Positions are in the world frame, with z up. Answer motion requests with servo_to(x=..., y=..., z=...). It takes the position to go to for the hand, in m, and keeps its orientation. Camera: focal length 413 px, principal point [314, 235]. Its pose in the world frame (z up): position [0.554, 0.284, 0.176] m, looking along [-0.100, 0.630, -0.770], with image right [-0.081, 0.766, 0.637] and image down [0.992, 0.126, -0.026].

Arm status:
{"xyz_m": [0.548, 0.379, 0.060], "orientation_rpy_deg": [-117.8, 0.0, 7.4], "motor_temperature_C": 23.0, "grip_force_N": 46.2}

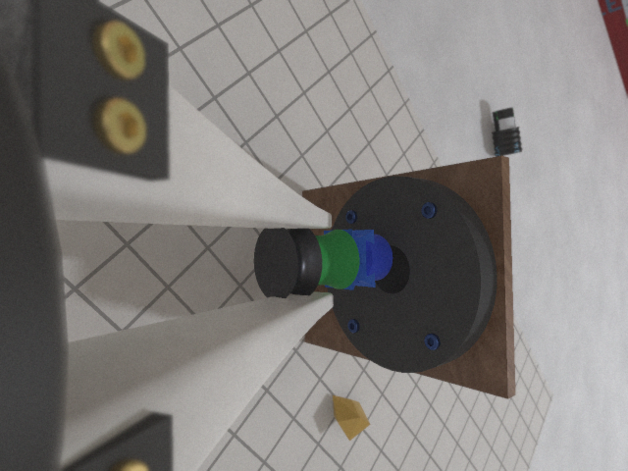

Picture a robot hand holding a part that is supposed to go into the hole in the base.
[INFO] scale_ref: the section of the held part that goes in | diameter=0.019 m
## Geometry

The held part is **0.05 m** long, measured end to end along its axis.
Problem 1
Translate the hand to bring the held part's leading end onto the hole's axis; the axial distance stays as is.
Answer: servo_to(x=0.553, y=0.380, z=0.067)
